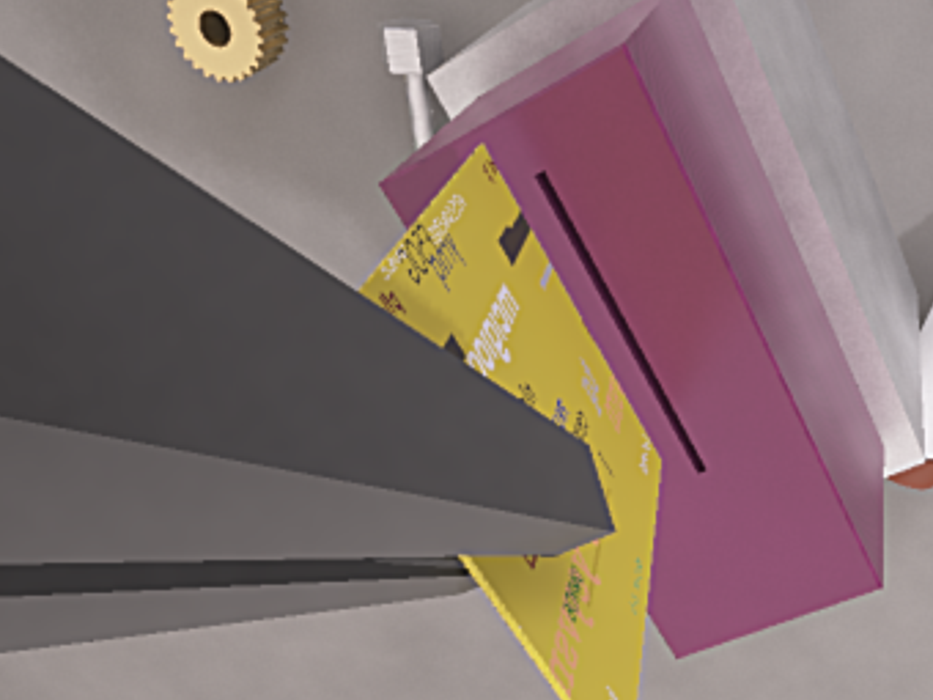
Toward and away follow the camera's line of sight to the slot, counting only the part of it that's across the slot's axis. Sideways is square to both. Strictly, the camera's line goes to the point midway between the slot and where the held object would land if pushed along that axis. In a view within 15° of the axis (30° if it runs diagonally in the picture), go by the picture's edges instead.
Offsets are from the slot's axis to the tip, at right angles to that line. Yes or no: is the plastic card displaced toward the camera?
Yes

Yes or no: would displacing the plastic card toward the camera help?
No

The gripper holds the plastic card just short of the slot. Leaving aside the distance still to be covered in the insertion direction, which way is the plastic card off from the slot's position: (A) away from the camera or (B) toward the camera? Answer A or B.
B

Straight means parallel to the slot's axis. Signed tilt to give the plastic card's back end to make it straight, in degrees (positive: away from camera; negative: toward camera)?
+6°

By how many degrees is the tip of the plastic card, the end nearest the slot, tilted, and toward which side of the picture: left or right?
4° to the left

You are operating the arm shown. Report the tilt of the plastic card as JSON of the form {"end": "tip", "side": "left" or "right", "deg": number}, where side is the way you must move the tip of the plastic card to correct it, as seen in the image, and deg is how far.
{"end": "tip", "side": "right", "deg": 4}

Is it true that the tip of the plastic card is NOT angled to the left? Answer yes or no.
no

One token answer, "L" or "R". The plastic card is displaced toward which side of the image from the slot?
L

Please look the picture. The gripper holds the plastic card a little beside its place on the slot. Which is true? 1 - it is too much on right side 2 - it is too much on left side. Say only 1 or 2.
2
